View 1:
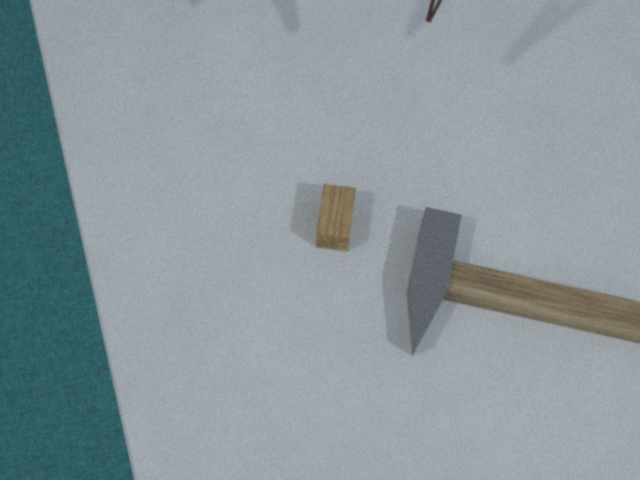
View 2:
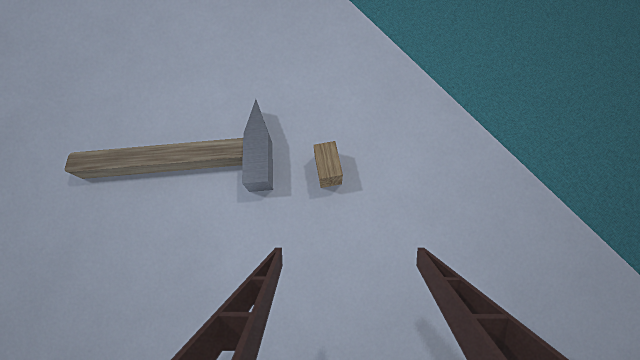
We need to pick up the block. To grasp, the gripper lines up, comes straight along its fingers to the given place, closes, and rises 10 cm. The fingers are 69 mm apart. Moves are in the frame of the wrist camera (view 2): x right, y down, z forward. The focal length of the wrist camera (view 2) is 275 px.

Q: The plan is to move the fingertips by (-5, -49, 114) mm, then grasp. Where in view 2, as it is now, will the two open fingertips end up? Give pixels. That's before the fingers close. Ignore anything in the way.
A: (293, 170) and (367, 169)

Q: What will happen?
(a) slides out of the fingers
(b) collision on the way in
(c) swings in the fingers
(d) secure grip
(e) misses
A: e
